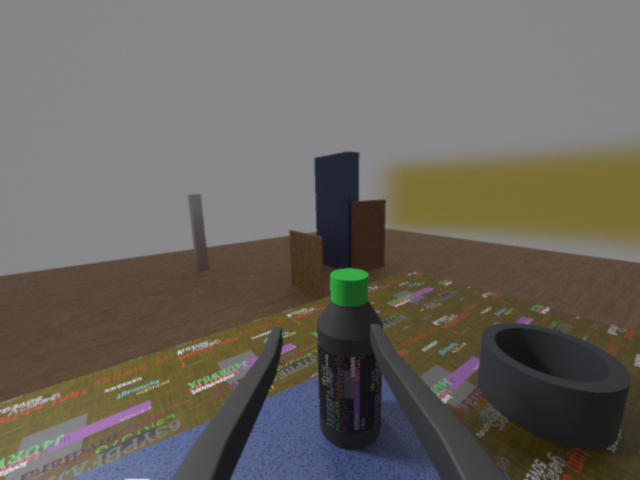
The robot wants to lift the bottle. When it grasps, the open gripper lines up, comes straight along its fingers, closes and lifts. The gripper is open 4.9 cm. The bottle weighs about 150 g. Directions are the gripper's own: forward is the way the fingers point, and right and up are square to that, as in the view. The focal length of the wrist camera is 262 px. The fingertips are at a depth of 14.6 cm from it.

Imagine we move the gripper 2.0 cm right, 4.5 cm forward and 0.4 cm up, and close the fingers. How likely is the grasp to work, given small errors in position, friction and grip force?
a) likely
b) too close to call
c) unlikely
b
